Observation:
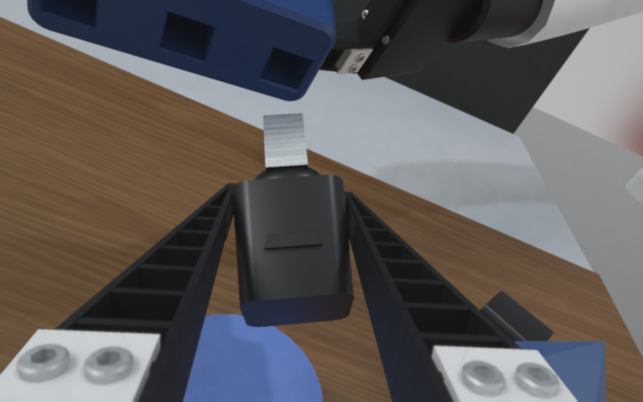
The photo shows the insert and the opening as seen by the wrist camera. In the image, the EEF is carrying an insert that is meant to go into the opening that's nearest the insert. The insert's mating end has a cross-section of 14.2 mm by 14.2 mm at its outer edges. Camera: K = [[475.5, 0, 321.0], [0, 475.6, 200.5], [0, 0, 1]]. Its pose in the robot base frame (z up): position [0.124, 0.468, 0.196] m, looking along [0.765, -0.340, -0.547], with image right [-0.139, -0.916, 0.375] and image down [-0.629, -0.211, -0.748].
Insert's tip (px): (283, 126)
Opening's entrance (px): (286, 71)
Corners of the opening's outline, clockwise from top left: (273, 48), (313, 62), (297, 91), (259, 79)
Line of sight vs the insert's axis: 52°
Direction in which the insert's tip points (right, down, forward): [-0.10, -0.87, 0.48]
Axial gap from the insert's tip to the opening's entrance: 23.2 mm
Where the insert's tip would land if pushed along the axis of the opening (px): (283, 82)
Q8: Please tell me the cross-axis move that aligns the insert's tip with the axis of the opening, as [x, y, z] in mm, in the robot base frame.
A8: [-1.8, 1.0, 5.7]
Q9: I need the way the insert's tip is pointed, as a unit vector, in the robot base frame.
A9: [0.93, 0.11, 0.35]
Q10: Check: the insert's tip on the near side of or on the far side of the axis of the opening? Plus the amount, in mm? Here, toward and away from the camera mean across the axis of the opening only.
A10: Far side, 6.0 mm
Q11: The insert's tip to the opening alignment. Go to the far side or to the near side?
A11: Near side
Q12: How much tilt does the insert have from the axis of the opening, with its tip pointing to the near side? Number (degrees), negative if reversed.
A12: 4
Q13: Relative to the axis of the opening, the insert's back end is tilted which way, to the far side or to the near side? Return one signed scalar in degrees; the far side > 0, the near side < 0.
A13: 4
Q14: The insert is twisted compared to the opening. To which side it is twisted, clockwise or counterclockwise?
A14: Counterclockwise
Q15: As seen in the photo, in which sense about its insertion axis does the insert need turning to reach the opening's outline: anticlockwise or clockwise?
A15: clockwise
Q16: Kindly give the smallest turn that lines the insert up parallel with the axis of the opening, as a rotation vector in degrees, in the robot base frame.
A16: [1, 3, -4]
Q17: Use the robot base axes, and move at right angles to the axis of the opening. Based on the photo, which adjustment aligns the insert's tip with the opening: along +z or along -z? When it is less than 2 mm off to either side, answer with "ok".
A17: +z
